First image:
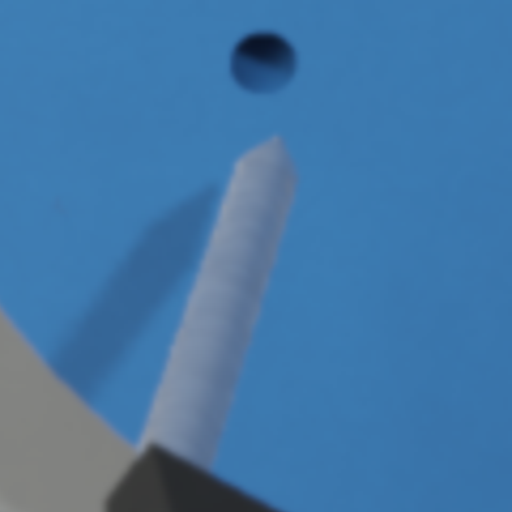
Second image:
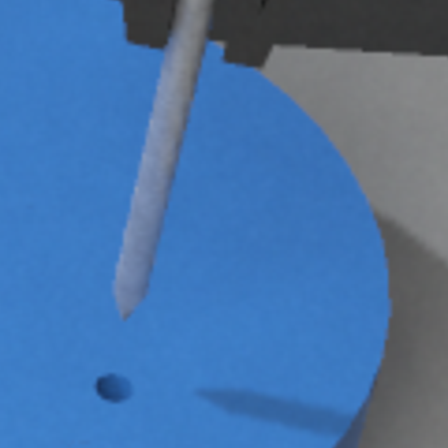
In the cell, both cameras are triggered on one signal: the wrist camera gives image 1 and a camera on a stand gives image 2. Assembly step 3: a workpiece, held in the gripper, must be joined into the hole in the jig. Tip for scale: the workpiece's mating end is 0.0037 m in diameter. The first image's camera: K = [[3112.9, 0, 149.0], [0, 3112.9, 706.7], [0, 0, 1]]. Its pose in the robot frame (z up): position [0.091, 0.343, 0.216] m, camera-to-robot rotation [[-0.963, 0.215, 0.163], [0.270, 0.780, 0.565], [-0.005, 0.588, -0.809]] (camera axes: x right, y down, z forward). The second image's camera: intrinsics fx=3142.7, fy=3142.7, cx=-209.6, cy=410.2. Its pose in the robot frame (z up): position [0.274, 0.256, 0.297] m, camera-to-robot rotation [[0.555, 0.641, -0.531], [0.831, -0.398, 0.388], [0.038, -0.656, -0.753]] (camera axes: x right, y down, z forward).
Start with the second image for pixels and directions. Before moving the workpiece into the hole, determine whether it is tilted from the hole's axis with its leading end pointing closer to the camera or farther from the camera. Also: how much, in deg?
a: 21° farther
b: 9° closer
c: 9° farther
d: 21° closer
c

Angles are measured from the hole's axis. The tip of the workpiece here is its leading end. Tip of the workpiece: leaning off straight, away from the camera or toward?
Away

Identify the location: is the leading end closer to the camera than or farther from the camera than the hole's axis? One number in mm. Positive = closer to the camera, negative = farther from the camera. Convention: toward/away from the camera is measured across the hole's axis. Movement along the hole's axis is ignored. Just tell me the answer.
-0.5

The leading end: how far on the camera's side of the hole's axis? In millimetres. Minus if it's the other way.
-0.5

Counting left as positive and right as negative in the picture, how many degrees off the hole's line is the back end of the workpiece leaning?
-2°

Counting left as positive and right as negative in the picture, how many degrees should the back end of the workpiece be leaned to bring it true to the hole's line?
2°
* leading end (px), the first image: [278, 140]
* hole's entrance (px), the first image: [263, 63]
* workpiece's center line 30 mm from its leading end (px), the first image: [204, 368]
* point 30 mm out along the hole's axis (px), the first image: [277, 296]
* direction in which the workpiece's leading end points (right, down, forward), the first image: [0.16, -0.54, 0.83]
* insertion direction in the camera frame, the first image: [0.01, -0.59, 0.81]
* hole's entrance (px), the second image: [114, 388]
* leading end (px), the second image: [123, 318]
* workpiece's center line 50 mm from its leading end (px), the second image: [190, 30]
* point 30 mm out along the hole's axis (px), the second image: [147, 197]
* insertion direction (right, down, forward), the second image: [-0.04, 0.66, 0.75]
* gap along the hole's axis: 10.8 mm
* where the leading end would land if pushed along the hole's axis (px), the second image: [112, 384]
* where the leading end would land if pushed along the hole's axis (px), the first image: [273, 63]
